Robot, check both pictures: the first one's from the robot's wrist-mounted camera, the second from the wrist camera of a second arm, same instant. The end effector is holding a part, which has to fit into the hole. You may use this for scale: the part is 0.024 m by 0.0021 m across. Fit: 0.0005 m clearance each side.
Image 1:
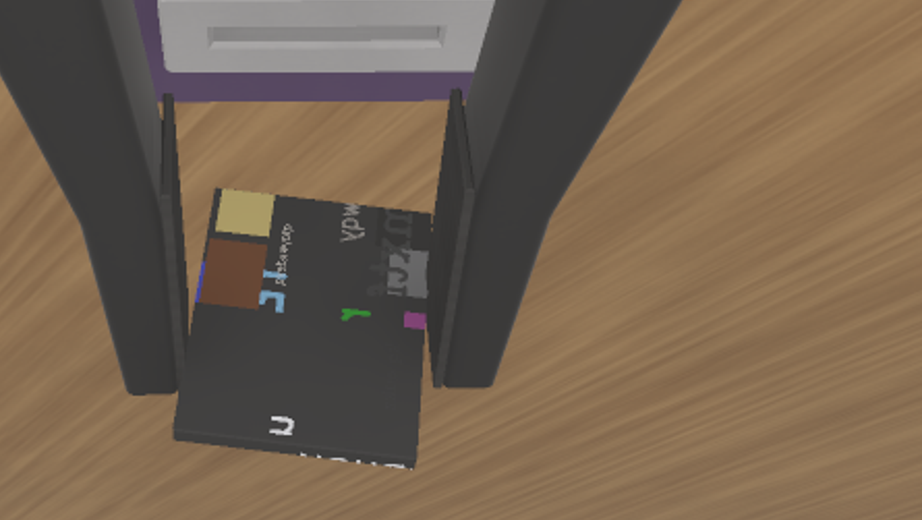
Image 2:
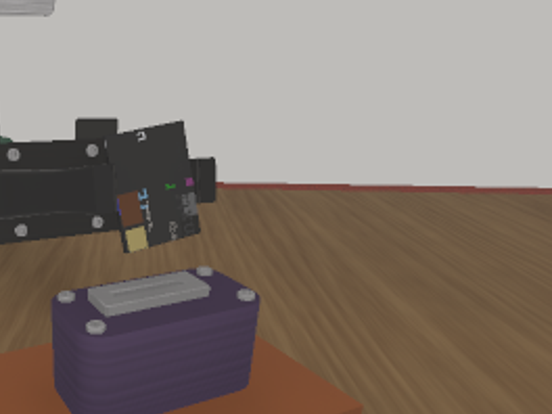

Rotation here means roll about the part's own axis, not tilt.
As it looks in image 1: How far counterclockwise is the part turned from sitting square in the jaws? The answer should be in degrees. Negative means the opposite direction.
-3
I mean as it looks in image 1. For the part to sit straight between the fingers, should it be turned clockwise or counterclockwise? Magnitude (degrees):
3° counterclockwise
